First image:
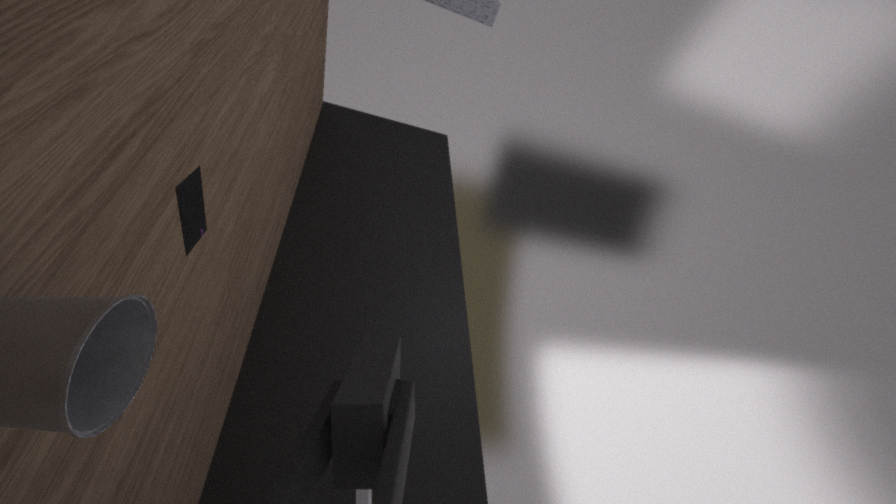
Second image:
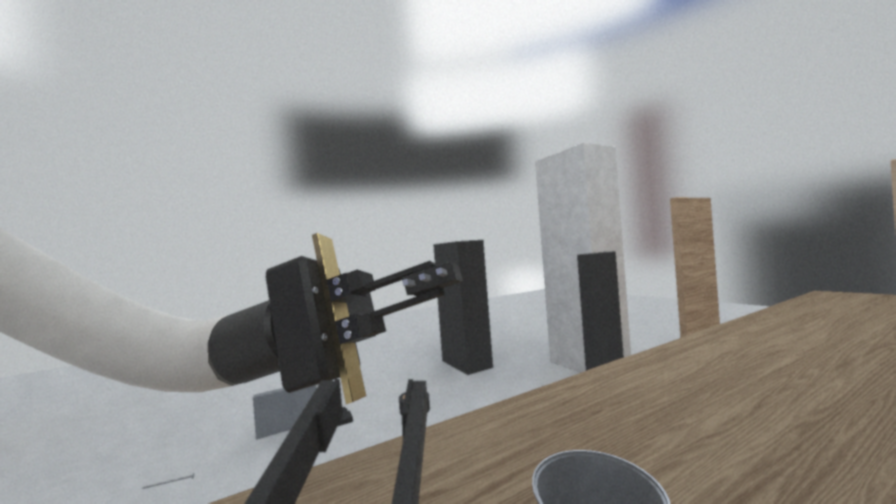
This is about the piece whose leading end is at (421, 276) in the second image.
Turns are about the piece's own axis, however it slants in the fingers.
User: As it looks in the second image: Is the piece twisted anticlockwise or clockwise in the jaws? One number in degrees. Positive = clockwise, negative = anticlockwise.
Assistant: 2

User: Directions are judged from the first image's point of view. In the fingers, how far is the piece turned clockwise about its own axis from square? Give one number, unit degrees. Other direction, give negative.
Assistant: -2

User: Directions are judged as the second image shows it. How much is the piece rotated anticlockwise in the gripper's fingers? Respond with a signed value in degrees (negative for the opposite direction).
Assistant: -2

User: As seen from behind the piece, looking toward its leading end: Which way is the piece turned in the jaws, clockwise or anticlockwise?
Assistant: Anticlockwise
